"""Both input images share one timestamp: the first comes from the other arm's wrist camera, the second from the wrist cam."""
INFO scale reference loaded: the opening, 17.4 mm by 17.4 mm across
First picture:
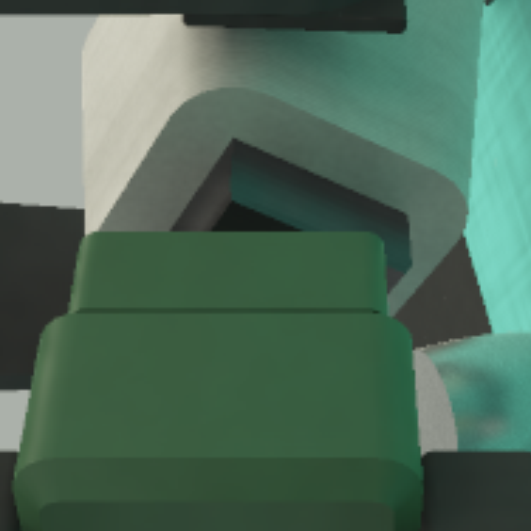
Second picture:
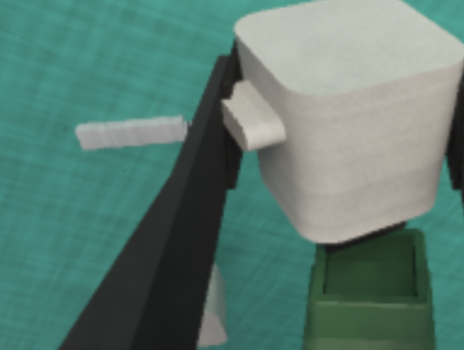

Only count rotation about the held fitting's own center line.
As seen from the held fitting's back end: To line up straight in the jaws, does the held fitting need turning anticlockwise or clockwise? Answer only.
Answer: clockwise
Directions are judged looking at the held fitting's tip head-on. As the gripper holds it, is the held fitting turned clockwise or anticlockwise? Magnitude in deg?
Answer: clockwise, 27.3°
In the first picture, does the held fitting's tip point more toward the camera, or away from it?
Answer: toward
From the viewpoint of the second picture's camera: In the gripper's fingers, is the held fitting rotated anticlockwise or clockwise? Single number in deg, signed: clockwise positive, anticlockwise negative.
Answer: -27.3
